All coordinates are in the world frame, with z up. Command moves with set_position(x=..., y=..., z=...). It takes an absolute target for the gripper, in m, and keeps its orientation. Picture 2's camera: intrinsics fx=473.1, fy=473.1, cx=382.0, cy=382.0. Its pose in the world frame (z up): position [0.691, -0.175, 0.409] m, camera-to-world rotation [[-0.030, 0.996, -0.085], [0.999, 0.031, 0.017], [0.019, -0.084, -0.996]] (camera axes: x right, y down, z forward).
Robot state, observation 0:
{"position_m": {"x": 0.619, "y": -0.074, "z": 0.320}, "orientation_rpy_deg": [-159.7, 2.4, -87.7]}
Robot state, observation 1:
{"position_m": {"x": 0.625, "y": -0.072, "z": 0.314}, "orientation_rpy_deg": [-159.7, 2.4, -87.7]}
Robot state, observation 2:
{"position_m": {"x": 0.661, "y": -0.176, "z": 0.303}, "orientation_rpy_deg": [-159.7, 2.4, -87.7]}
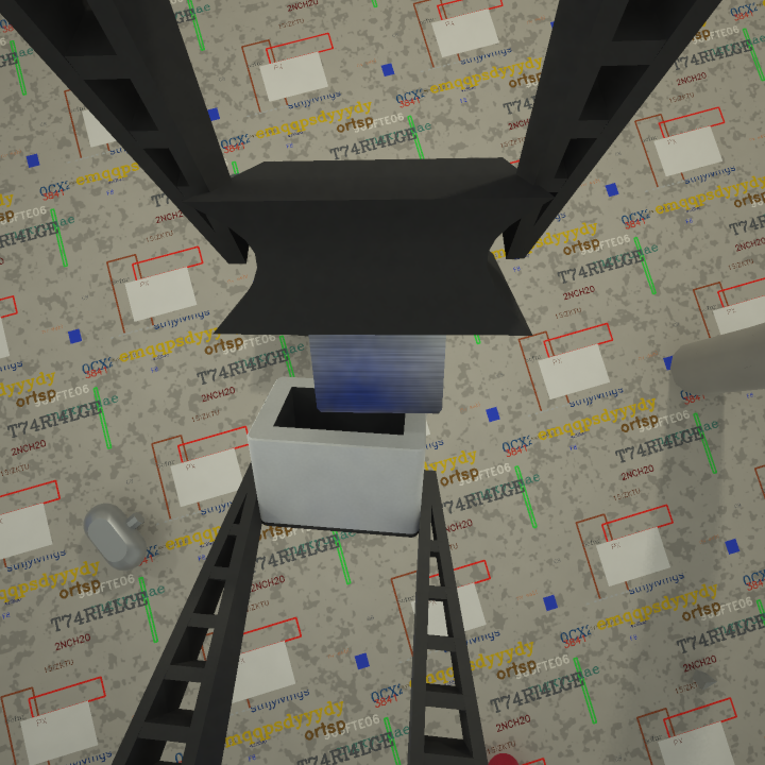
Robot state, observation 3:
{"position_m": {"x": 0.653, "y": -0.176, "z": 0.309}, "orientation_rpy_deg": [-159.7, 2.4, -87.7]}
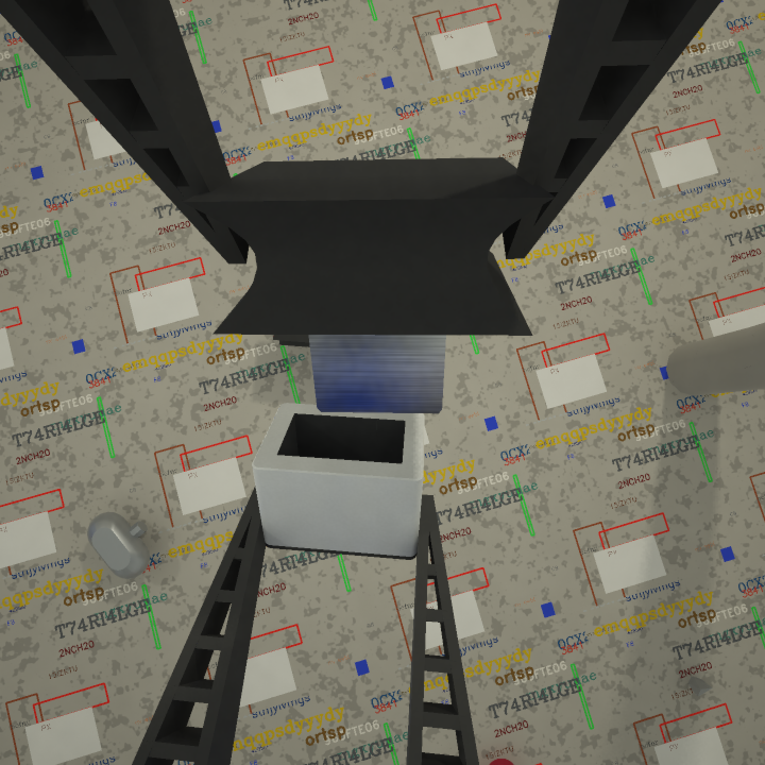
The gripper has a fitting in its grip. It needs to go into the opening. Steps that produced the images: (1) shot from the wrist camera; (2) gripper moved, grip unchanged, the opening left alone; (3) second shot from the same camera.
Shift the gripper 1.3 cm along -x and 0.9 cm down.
set_position(x=0.640, y=-0.176, z=0.300)
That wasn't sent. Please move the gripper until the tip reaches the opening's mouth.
set_position(x=0.664, y=-0.186, z=0.292)
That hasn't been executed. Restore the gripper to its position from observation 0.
set_position(x=0.619, y=-0.074, z=0.320)
